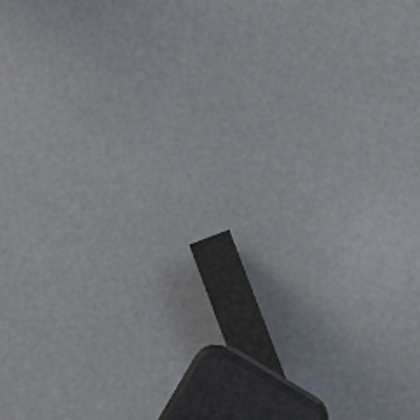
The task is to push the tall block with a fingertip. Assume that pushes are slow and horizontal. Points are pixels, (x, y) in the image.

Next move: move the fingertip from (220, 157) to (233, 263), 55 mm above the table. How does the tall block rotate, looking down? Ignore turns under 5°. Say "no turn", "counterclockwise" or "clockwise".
no turn
